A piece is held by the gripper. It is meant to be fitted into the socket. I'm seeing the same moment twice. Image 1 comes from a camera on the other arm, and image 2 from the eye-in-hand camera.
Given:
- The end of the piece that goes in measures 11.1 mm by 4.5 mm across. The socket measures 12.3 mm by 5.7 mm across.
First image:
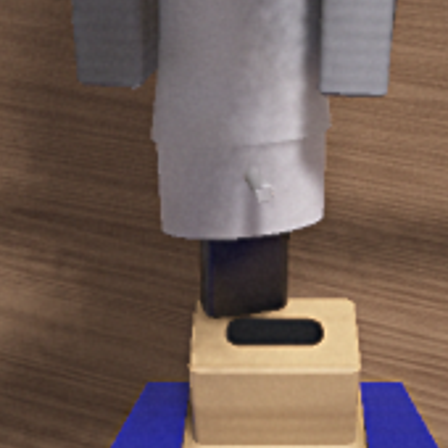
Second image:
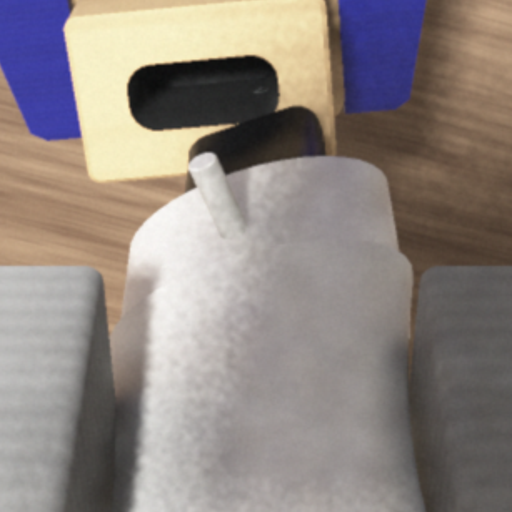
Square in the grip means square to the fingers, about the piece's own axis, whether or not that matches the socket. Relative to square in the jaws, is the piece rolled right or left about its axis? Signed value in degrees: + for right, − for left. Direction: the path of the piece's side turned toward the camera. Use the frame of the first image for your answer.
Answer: 21
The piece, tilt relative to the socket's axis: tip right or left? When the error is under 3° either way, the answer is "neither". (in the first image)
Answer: neither
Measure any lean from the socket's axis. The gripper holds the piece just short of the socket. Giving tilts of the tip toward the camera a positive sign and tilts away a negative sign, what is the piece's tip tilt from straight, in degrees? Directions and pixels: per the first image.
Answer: +9°
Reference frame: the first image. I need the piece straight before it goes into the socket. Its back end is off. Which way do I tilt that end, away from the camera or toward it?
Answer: Toward the camera.
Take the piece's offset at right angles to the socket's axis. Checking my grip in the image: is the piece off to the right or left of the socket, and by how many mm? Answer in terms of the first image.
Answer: Left, 4 mm
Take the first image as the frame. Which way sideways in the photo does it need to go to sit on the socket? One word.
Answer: right
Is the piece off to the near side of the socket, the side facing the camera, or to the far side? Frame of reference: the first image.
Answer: far
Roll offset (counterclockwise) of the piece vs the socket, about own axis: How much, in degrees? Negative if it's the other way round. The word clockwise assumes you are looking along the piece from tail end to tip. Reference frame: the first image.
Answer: 15
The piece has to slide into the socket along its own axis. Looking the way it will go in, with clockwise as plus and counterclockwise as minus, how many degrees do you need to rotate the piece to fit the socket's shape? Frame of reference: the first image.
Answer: +15°
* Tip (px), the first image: [244, 306]
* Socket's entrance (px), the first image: [274, 332]
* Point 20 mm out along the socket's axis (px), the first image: [274, 195]
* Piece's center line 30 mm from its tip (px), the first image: [242, 74]
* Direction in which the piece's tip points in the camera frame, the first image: [-0.01, 0.86, 0.51]
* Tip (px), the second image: [255, 142]
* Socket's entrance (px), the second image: [203, 93]
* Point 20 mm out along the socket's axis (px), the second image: [190, 186]
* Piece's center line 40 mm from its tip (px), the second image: [259, 489]
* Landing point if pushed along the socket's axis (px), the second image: [255, 140]
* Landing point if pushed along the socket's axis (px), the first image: [244, 310]
